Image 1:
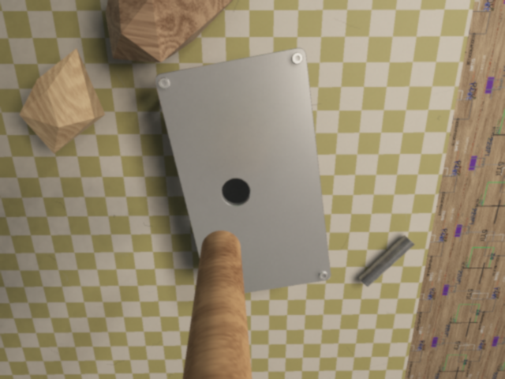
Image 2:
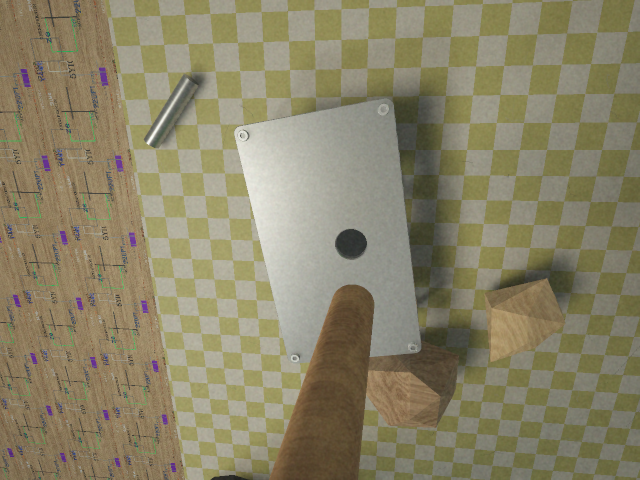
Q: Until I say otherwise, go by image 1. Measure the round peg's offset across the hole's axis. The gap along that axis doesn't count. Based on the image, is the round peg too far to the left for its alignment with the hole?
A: Yes
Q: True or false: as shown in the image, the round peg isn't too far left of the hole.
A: False
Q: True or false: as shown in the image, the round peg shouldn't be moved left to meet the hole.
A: True
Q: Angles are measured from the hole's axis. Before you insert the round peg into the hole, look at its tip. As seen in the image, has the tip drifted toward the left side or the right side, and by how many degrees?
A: The left side, 3 degrees
